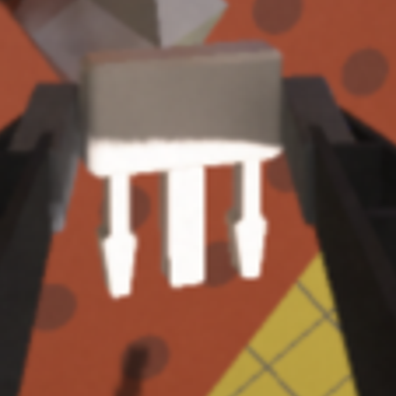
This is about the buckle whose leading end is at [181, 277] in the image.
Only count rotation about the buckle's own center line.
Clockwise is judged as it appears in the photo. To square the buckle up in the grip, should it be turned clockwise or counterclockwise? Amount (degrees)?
Clockwise, 16 degrees
